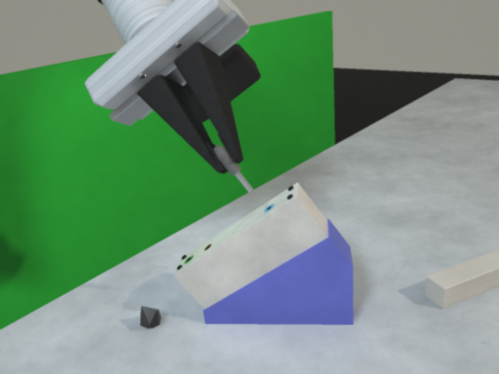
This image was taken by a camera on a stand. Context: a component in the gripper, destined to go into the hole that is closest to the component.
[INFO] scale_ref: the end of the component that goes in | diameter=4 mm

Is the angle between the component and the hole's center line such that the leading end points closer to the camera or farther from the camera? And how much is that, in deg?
farther, 4°
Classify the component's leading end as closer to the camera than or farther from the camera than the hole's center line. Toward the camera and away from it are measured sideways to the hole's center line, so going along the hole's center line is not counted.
closer
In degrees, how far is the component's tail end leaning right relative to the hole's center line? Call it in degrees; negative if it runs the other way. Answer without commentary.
1
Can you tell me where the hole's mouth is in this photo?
(269, 208)
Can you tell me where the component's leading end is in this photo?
(251, 191)
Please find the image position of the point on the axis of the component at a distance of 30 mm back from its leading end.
(225, 158)
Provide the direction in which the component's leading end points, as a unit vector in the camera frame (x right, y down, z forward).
[0.59, 0.74, 0.32]
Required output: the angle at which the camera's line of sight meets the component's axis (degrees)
71°
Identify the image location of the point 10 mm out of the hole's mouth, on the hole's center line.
(260, 197)
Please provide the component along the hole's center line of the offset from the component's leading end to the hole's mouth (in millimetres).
21 mm
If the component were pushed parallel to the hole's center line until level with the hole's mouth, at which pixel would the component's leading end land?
(269, 213)
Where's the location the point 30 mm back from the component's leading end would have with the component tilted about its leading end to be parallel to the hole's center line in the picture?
(224, 158)
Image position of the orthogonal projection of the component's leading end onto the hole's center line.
(251, 186)
